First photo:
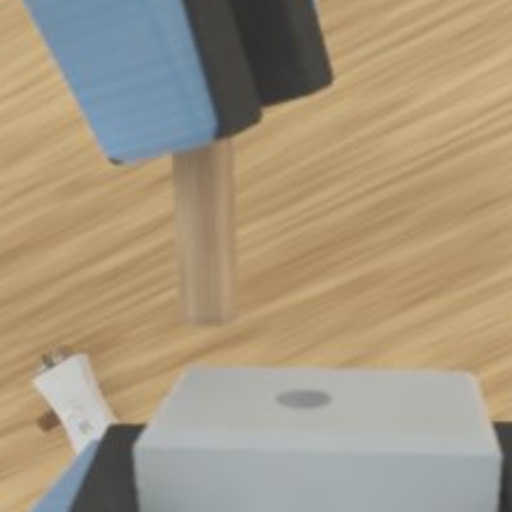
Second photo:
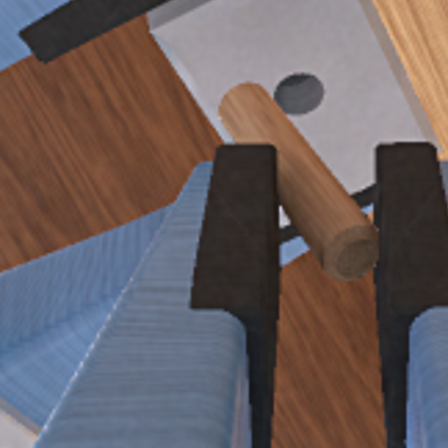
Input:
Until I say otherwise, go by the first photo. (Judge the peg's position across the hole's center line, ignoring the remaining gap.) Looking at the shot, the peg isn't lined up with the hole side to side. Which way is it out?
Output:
Left
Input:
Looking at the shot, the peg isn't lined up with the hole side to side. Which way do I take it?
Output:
Right
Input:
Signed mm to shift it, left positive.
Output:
-10.2 mm
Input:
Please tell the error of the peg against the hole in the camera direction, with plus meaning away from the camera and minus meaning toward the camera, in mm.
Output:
-3.7 mm
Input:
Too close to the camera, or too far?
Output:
Too close.
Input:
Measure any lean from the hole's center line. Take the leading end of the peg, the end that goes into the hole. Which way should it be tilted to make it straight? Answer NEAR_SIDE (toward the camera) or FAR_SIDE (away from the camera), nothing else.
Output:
FAR_SIDE
